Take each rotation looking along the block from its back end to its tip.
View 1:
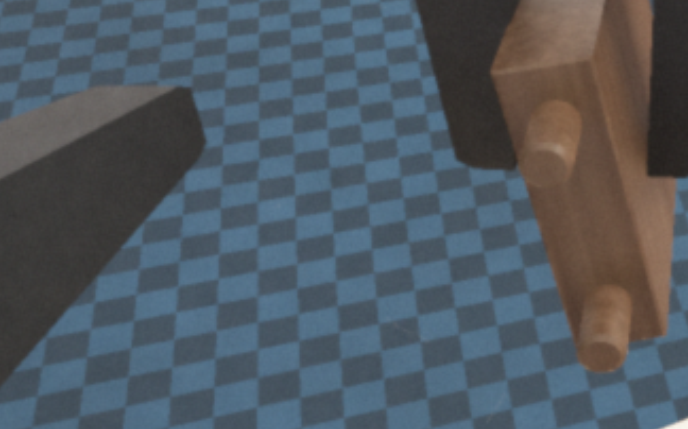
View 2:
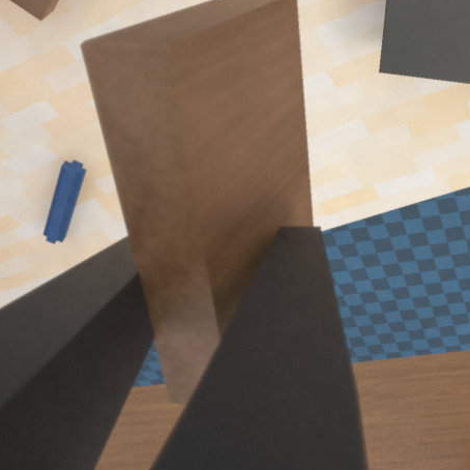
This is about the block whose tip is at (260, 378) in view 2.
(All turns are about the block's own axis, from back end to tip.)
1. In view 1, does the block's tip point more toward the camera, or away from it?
Toward

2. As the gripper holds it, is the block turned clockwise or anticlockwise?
Clockwise
